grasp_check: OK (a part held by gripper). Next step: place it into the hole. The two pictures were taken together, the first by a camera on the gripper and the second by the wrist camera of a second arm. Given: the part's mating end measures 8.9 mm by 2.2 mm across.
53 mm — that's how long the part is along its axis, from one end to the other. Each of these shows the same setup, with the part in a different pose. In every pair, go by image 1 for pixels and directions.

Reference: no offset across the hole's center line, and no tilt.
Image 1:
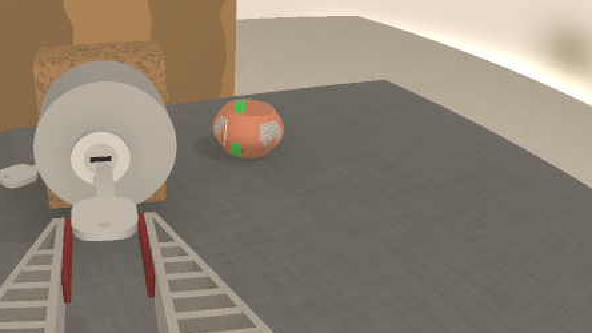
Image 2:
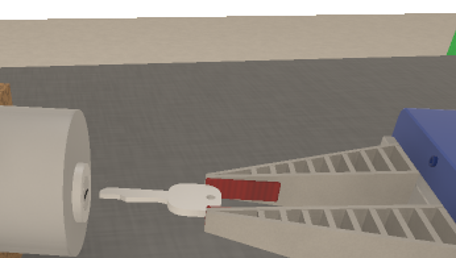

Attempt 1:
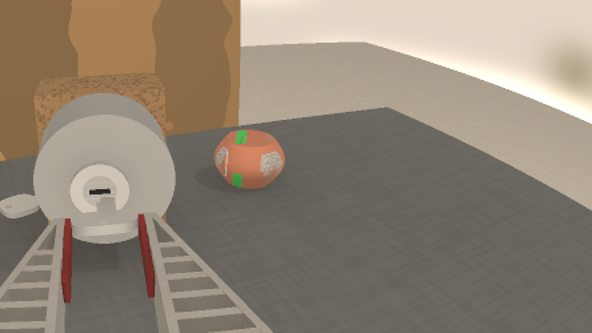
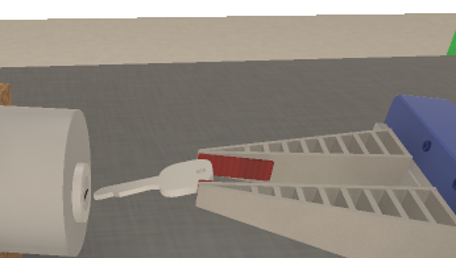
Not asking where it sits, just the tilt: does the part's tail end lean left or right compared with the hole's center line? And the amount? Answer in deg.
1° left
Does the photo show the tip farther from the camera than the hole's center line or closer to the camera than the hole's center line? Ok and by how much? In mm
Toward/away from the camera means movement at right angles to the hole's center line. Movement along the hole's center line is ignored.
2.3 mm farther
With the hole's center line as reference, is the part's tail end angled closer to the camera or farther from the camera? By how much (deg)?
16° closer
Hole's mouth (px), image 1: [99, 191]
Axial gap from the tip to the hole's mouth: 3.3 mm

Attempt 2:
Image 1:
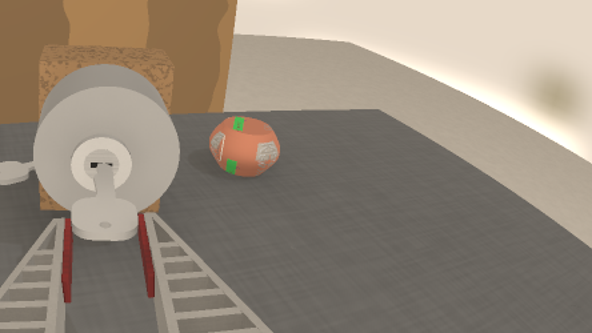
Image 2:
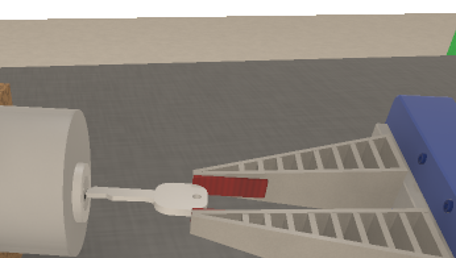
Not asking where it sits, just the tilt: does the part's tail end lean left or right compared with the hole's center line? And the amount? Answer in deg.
0°
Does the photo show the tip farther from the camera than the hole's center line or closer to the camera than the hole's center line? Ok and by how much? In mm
0.1 mm closer
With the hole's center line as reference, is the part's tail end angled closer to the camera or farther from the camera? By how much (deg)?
0°
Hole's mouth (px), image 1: [101, 165]
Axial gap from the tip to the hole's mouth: 0.2 mm

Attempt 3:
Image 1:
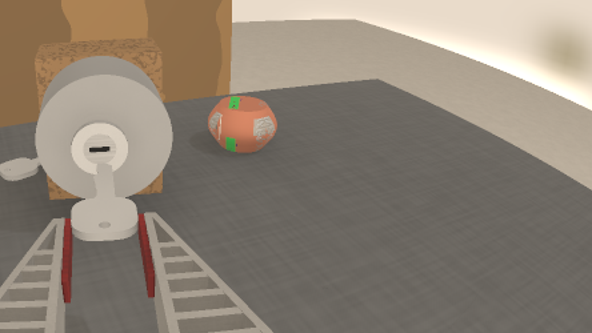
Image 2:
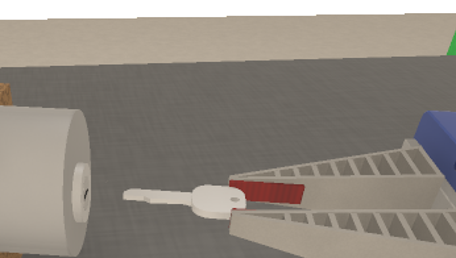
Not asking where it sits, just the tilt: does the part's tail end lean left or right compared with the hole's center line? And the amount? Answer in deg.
0°
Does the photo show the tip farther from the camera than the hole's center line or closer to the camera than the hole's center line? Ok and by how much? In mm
0.0 mm
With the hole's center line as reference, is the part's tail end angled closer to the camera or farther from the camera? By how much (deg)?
0°
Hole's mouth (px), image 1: [99, 149]
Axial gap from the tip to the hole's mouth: 16.4 mm
